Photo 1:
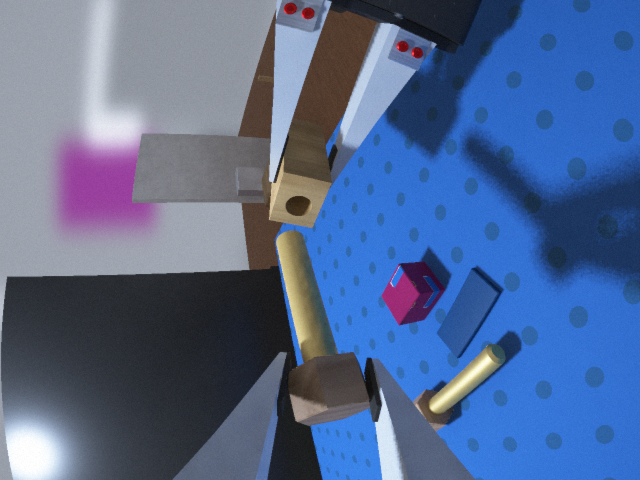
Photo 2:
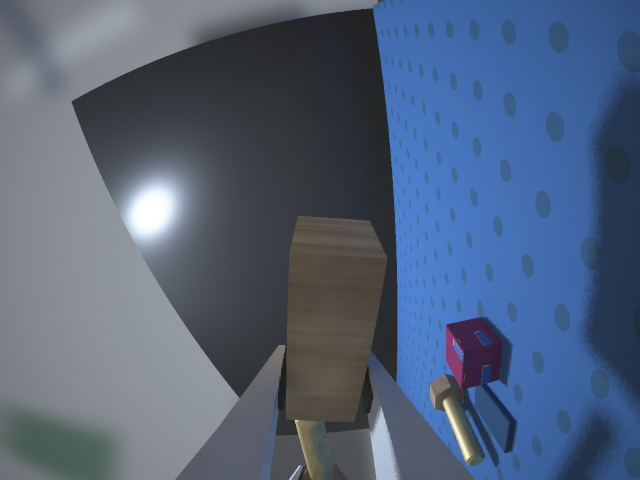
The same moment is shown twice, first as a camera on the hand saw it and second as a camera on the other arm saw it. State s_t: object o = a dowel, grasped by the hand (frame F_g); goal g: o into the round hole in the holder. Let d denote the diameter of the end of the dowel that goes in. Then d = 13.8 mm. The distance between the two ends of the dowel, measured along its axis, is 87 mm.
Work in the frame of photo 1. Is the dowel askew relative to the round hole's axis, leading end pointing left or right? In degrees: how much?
Left, 10 degrees

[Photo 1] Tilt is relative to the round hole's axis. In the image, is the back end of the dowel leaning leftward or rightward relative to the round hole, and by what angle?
Rightward, 10°

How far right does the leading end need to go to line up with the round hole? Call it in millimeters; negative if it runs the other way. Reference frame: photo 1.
5.1

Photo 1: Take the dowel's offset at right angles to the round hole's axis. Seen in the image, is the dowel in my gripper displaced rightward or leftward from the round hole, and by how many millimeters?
Leftward, 5.1 mm

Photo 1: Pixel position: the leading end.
(289, 237)

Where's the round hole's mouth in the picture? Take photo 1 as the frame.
(298, 206)

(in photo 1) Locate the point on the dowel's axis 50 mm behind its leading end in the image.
(312, 326)

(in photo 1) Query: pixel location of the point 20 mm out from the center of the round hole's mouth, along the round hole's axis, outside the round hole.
(299, 231)

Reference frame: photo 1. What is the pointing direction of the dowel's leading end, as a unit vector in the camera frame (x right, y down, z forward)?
[-0.24, -0.73, 0.64]

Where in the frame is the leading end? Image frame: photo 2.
(308, 414)

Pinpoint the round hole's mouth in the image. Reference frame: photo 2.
(321, 385)

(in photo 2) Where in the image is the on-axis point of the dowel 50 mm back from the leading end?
(319, 465)

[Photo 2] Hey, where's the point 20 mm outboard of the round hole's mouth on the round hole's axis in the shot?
(318, 414)

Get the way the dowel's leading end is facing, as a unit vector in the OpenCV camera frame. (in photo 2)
[-0.11, -0.94, -0.33]

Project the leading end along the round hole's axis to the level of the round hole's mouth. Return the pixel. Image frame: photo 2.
(310, 381)

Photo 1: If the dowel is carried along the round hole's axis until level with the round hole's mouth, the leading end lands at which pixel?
(289, 207)
